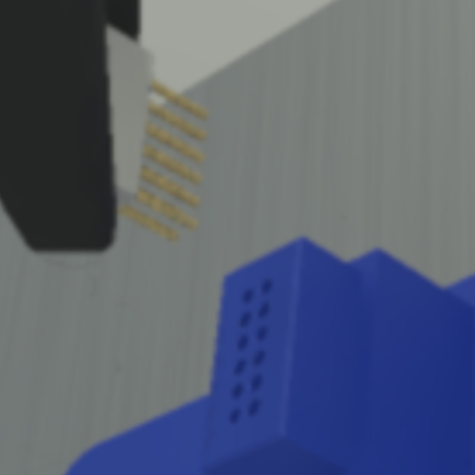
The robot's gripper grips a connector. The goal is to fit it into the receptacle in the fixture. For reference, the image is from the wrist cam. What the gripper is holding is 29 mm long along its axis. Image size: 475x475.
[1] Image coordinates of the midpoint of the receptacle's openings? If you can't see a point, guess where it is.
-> (249, 350)
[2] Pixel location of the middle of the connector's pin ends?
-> (191, 175)
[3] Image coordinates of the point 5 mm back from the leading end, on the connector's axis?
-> (147, 151)
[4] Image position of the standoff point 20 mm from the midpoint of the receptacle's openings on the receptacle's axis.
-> (77, 257)
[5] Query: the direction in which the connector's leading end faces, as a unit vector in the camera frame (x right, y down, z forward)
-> [0.71, 0.43, 0.57]
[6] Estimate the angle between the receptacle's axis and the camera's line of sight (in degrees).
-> 56
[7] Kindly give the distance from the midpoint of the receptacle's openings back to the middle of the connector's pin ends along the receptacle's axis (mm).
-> 10.8
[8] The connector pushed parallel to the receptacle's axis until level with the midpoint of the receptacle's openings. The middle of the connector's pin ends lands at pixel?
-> (276, 227)
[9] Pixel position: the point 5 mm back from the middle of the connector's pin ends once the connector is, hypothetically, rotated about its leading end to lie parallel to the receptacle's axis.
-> (149, 150)
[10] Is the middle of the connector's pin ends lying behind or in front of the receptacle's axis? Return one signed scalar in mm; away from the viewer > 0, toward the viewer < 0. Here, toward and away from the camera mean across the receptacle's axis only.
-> 6.6
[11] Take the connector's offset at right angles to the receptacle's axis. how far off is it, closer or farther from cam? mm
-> farther, 6.6 mm
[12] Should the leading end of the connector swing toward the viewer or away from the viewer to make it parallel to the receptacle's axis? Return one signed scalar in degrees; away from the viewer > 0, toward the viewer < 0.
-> 2
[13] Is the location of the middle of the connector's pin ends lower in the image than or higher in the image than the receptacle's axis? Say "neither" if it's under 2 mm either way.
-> Higher
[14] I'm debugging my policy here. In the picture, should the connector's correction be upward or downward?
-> Downward
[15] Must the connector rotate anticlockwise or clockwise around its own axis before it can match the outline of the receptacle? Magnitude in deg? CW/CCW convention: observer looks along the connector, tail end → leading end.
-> 3° clockwise
